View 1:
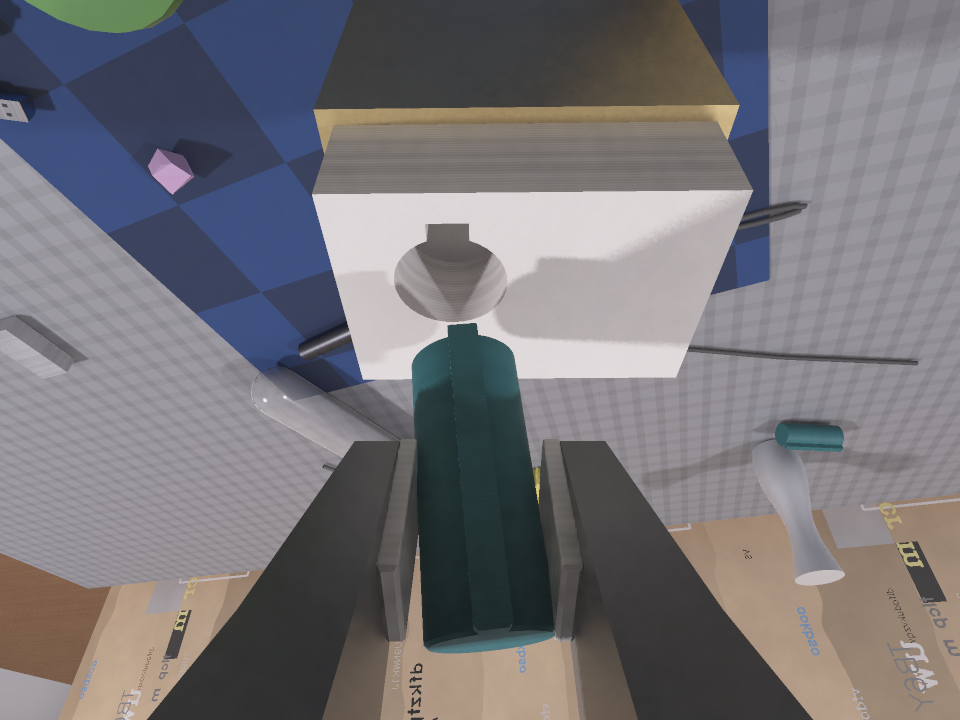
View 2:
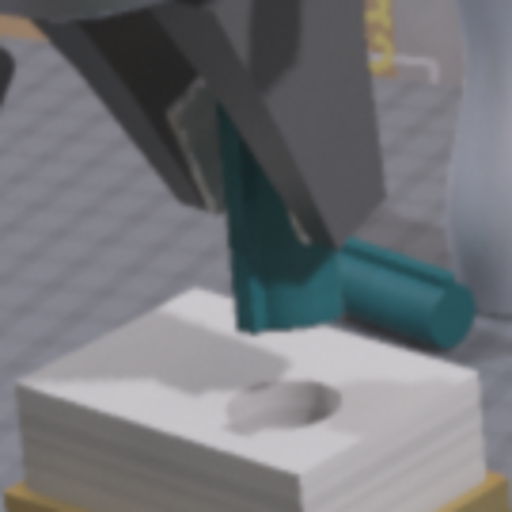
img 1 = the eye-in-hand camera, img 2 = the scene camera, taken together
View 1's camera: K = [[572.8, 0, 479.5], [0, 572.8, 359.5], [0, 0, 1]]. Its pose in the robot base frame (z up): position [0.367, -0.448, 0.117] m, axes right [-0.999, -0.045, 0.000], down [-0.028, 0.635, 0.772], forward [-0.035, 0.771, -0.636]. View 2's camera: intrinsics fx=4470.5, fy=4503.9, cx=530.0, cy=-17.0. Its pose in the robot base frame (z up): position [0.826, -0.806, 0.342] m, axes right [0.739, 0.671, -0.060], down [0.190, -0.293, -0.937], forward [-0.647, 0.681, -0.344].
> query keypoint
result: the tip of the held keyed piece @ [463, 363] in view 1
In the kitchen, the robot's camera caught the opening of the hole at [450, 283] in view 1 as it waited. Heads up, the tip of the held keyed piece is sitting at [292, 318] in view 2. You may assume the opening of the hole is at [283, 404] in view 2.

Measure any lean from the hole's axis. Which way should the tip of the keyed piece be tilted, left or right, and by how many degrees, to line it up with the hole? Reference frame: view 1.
Right, 6 degrees
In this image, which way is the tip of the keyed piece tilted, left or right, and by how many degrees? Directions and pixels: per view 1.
Left, 6 degrees
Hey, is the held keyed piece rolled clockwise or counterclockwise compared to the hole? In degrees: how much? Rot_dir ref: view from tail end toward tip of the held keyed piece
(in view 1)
1° clockwise
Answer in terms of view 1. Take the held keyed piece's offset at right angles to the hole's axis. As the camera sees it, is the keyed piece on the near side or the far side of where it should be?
the far side
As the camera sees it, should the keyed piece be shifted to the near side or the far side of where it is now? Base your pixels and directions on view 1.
the near side
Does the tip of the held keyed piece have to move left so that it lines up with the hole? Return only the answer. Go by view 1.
yes
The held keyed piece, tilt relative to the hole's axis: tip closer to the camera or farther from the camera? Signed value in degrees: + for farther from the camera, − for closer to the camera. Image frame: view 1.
-6
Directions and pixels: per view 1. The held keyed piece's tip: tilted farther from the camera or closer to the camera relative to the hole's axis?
closer
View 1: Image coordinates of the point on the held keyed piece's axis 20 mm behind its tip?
[475, 488]
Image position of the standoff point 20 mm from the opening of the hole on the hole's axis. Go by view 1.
[446, 384]
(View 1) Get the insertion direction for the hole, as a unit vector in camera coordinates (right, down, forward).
[0.00, -0.77, 0.64]
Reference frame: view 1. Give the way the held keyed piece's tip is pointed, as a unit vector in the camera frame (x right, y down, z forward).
[-0.10, -0.83, 0.55]
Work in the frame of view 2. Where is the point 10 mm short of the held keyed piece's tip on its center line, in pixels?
[287, 254]
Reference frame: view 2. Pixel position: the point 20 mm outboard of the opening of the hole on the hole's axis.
[273, 284]
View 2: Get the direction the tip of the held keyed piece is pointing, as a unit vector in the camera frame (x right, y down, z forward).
[0.07, 0.98, 0.20]
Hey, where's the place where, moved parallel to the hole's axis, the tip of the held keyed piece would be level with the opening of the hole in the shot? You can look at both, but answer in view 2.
[298, 388]
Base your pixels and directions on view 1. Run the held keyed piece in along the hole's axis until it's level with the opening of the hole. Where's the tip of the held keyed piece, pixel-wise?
[464, 307]
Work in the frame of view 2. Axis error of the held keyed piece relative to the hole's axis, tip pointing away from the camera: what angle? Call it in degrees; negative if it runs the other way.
-8
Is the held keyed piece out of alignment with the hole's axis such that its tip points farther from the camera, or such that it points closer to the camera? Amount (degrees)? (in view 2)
8° closer
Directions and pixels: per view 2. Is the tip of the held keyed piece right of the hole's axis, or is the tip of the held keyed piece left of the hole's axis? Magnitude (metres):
0.0024 m right
